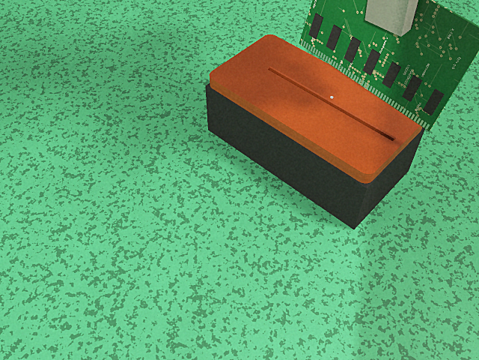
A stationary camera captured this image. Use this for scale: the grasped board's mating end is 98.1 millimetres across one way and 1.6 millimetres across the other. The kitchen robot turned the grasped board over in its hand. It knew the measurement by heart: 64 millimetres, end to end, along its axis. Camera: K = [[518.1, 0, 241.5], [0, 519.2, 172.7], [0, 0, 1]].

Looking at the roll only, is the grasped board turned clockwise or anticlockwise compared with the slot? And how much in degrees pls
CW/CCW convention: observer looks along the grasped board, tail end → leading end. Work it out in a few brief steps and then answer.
Across its leading end, its midline runs from x=302, y=45 to x=425, y=128
Matched to the slot, that would run from x=301, y=46 to x=426, y=127
So it's rolled about 2° clockwise
Answer: 2° clockwise
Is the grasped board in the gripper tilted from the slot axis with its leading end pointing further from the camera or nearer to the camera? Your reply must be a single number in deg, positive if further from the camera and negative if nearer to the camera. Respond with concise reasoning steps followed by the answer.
If it were straight, the grasped board would be seen about 51° from end-on
It's seen about 57° from end-on
Its tail end leans 57 - 51 = 6° further from the camera, so its leading end points nearer to the camera
Answer: -6
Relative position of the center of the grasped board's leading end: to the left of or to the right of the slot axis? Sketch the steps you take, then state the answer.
Leading end at x=360, y=84, slot at x=327, y=101
Gap along the axis ≈ 21.3 mm
Pushed straight in, it lands at x=354, y=110
Its miss has a component of 28.6 px to the right
Scale that way ≈ 1.59 px/mm
Offset = 28.6 / 1.59 = 18.0 mm
Answer: right
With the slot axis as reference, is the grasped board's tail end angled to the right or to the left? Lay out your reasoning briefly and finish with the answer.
Leading end at x=360, y=84
30 mm back along its center line: x=379, y=42
If it were straight, that would be at x=370, y=43
The difference has a component of 8.9 px to the right
At about 1.83 px/mm, that's 8.9 / 1.83 = 4.9 mm
Its tail end leans asin(4.9 / 30) = 9° that way, so its leading end points to the left
Answer: right
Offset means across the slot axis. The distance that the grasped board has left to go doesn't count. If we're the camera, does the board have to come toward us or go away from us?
away from us
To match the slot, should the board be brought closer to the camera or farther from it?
Farther
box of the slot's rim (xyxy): [269, 67, 392, 138]
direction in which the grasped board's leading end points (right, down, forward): [-0.19, 0.67, 0.72]
